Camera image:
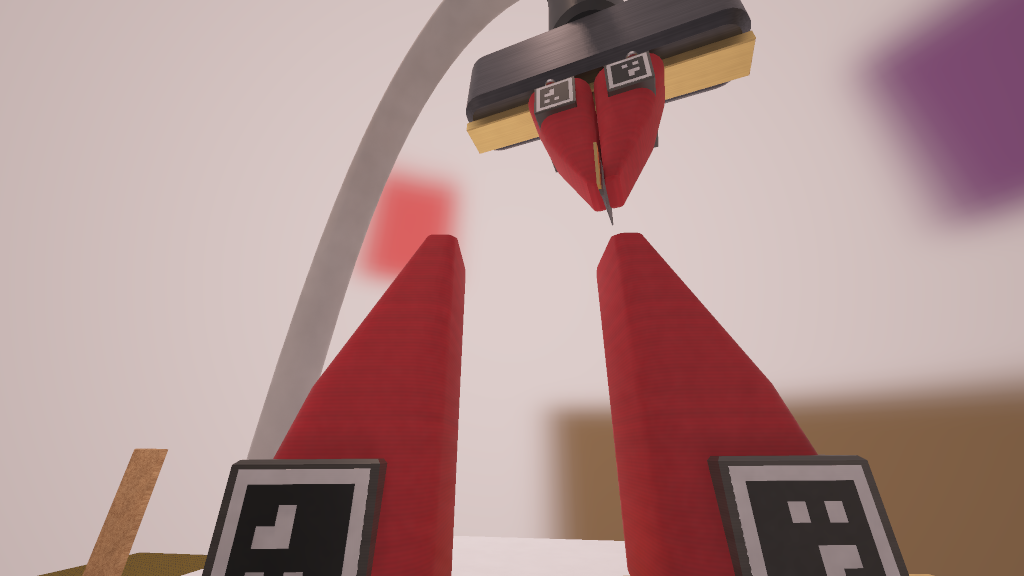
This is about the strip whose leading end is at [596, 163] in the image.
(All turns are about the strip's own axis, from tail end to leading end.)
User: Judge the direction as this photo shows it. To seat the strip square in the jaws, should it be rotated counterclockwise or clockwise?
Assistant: Counterclockwise
